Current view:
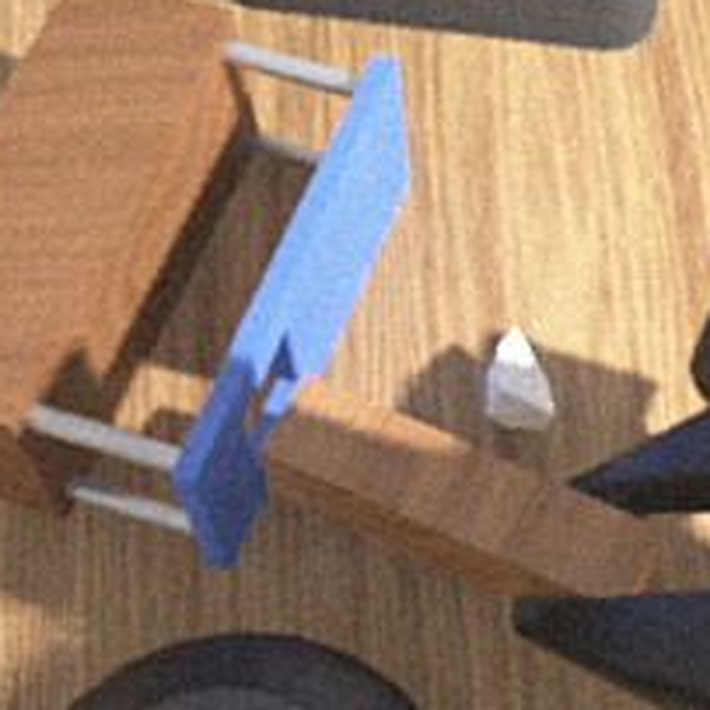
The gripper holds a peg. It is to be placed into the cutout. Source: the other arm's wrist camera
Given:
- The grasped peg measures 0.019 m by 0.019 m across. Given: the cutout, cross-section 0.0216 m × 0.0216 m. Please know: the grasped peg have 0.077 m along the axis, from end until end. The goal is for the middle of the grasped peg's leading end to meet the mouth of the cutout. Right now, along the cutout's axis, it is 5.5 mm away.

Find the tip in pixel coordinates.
(287, 433)
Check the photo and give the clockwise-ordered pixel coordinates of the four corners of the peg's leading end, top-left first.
(305, 372), (314, 418), (269, 492), (258, 449)
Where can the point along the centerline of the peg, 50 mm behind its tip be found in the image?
(513, 533)
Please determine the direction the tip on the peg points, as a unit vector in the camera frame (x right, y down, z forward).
[-0.91, -0.40, 0.13]
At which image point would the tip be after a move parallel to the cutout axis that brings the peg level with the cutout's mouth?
(261, 425)
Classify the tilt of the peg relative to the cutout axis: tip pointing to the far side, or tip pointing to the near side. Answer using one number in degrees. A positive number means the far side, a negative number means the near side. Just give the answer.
1.4
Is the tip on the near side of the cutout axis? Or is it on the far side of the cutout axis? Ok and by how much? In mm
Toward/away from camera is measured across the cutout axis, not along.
Hard to tell from this view: probably between 5 mm to the near side and 5 mm to the far side. I'd look again from closer, or from another side.
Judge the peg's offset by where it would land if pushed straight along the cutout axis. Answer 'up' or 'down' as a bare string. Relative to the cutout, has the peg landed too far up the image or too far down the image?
down
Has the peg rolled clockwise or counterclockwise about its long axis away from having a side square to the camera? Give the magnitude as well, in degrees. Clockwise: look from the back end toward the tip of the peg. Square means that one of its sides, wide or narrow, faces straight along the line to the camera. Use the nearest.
Clockwise, 22.7°
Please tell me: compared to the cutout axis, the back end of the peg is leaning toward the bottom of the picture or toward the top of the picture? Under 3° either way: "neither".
Down
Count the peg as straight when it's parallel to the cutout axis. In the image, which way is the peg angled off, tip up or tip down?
Tip up
